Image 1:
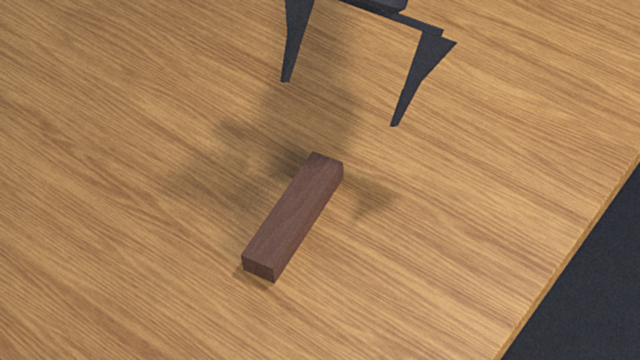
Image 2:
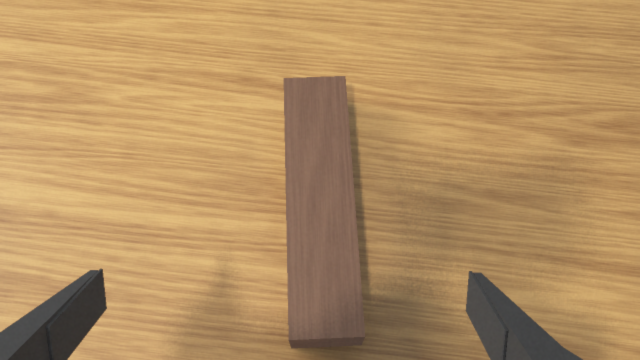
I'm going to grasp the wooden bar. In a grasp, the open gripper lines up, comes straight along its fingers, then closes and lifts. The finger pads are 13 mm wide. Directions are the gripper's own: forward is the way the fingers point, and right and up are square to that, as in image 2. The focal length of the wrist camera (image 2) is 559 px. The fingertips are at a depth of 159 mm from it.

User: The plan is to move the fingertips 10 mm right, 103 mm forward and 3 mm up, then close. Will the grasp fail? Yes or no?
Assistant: No

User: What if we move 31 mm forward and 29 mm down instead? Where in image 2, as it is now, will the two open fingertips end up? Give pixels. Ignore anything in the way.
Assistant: (146, 324) and (439, 326)

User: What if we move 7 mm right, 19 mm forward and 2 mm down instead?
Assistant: (149, 266) and (472, 268)

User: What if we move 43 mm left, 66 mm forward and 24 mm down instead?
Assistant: (65, 268) and (316, 270)

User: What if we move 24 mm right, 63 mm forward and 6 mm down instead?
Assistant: (226, 230) and (486, 232)

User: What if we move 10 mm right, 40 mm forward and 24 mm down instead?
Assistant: (179, 298) and (462, 300)
